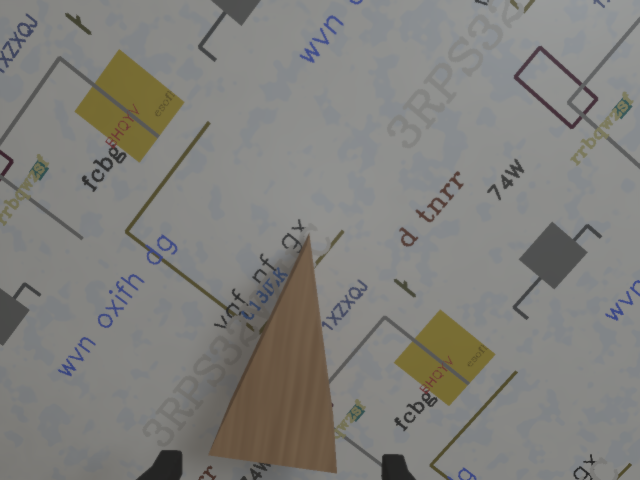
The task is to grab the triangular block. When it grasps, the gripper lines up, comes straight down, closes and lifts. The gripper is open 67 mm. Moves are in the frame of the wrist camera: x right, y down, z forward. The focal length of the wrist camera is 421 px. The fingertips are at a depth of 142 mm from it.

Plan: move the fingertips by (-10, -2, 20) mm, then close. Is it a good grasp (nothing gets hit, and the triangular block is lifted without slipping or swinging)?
Yes.
